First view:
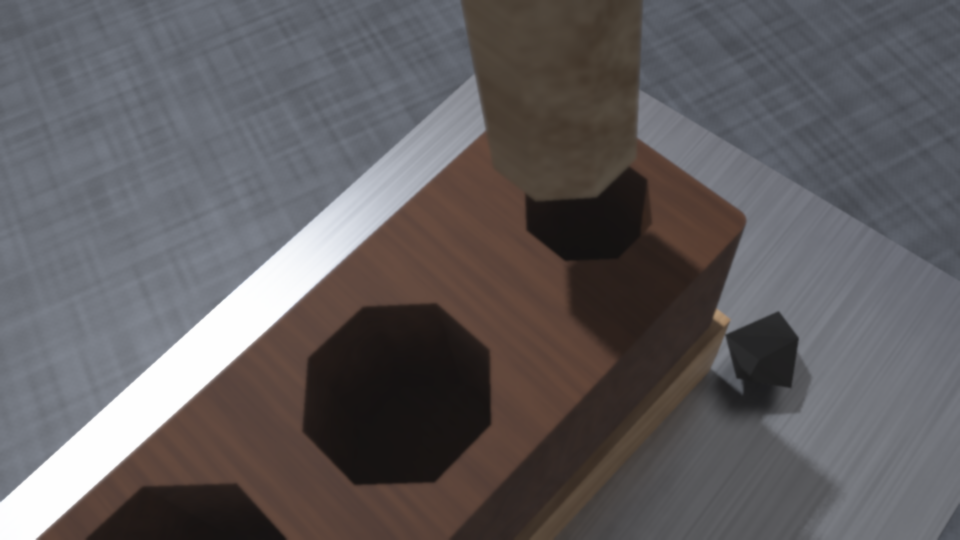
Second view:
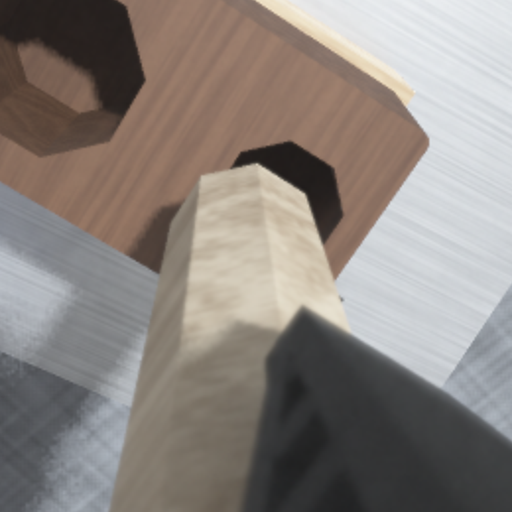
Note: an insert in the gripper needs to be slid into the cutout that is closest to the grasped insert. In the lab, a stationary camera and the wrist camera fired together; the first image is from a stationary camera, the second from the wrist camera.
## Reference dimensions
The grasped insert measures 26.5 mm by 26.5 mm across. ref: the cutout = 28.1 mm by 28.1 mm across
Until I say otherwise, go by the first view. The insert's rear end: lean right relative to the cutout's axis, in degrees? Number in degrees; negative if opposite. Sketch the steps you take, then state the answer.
Leading end at (563, 143)
30 mm back along its center line: (555, 33)
If it were straight, that would be at (562, 38)
The difference has a component of 7.2 px left
At about 6.22 px/mm, that's 7.2 / 6.22 = 1.2 mm
Its rear end leans asin(1.2 / 30) = 2° that way, so its leading end points right
=> -2
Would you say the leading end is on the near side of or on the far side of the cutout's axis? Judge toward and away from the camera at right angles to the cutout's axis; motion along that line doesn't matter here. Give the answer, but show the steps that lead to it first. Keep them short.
The first view: leading end at (563, 143), cutout at (587, 204)
The second view: leading end at (243, 233), cutout at (279, 204)
Let g be the gap along the axis, d the offset away from the first view's camera, and s the offset to the right in the first view
s ≈ -5.1 mm
In the first view it looks 11.5 mm out along the axis: 0.5 g + 0.86 d + 0.02 s = 11.5
In the second view it looks -7.3 mm across the axis (right is positive): 1.0 d + 0.08 s = -7.3
Solving: g = 35.1 mm, d = -6.9 mm
=> Near side
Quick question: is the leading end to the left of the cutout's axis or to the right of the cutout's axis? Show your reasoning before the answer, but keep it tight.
Leading end at (563, 143), cutout at (587, 204)
Gap along the axis ≈ 35.0 mm
Pushed straight in, it lands at (564, 231)
Its miss has a component of 22.7 px left
Scale that way ≈ 4.47 px/mm
Offset = 22.7 / 4.47 = 5.1 mm
=> Left
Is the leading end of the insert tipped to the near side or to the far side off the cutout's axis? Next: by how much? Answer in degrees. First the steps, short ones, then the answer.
Leading end at (563, 143)
30 mm back along its center line: (555, 33)
If it were straight, that would be at (562, 38)
The difference has a component of 5.2 px to the far side
At about 4.88 px/mm, that's 5.2 / 4.88 = 1.1 mm
Its rear end leans asin(1.1 / 30) = 2° that way, so its leading end points to the near side
=> 2° to the near side
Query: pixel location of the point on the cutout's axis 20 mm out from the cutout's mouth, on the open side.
(588, 156)
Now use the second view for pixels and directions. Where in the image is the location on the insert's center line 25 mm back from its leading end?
(245, 270)
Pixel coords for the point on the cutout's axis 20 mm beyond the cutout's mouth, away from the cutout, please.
(280, 230)
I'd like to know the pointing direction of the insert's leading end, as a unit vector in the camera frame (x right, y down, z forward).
[-0.03, -0.30, 0.95]
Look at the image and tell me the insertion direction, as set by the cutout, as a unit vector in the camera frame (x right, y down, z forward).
[0.00, -0.34, 0.94]
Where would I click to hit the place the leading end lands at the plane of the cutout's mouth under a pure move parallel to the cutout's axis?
(245, 188)
